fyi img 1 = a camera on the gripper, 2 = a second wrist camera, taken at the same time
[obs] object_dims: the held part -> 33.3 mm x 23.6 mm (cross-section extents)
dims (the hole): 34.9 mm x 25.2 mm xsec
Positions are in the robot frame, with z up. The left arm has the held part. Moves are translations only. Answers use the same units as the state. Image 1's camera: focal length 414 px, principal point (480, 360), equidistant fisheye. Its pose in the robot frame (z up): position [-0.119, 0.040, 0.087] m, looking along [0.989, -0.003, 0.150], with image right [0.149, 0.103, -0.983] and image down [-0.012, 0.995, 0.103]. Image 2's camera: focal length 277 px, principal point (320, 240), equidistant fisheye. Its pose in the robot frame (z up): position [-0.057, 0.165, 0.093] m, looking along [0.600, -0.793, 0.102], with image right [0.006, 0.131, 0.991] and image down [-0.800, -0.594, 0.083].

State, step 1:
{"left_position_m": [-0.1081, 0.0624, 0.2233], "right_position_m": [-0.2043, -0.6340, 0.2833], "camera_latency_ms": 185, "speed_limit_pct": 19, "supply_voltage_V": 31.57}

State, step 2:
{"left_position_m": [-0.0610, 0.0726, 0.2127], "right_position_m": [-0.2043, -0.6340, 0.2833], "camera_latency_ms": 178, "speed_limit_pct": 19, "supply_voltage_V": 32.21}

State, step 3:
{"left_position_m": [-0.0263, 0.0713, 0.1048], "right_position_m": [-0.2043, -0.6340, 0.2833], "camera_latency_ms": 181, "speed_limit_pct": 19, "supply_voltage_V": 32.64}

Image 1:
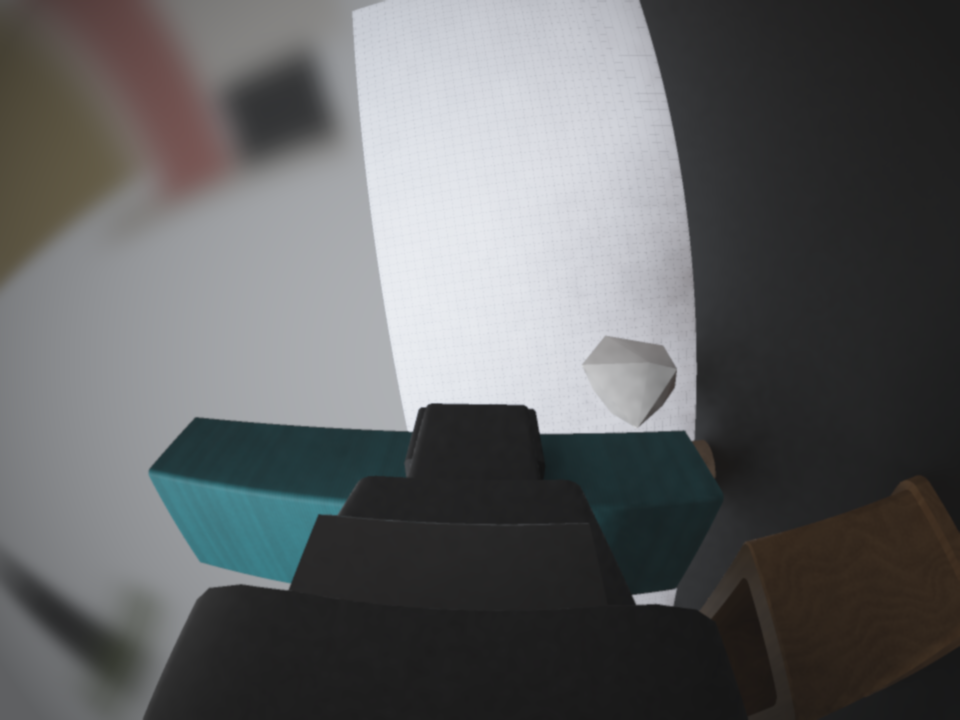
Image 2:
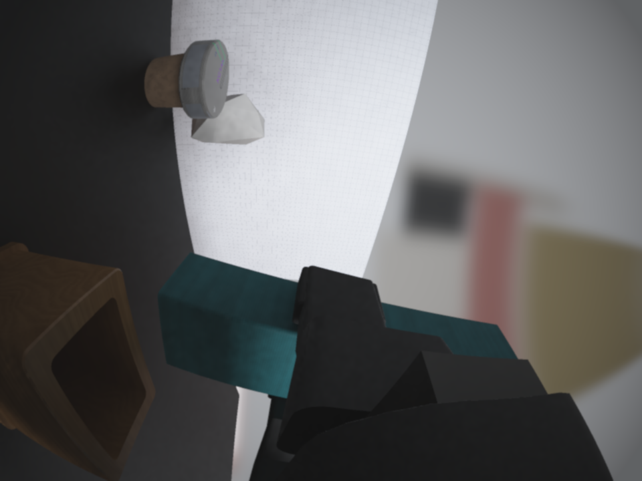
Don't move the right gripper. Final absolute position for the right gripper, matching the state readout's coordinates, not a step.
[-0.2043, -0.6340, 0.2833]
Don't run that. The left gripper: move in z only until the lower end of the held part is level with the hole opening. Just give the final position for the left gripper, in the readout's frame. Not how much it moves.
[-0.0263, 0.0713, 0.1011]
